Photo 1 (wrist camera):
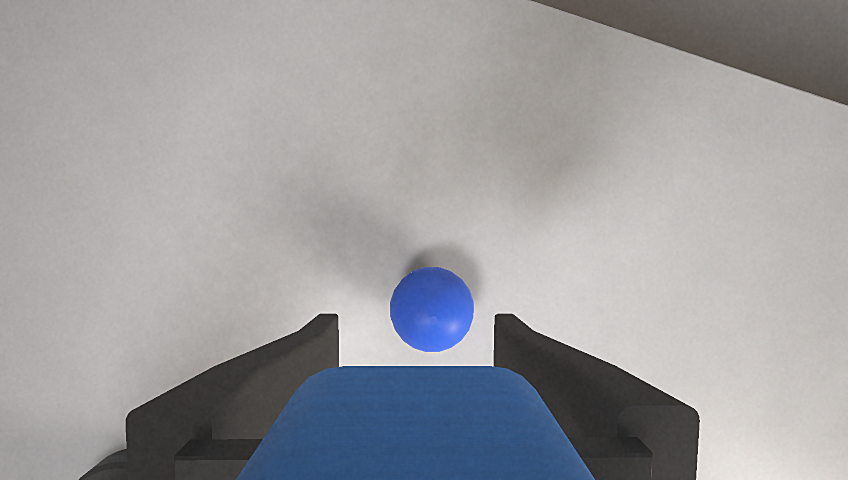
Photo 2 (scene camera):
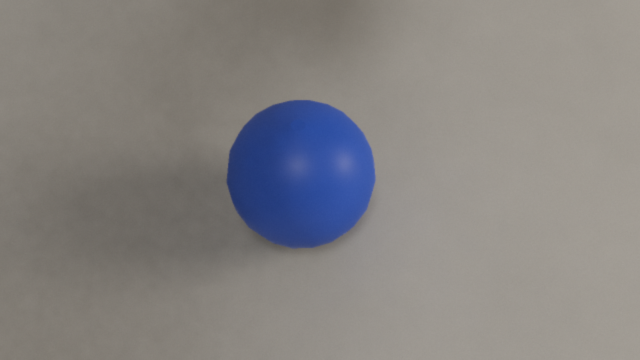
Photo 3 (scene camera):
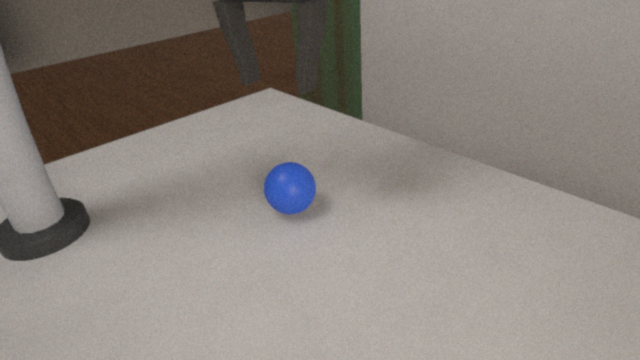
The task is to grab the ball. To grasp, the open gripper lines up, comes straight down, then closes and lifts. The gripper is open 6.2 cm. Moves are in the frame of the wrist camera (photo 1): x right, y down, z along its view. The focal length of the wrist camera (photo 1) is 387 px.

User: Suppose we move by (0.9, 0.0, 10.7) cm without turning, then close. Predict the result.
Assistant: It's held firmly, and lifts cleanly.
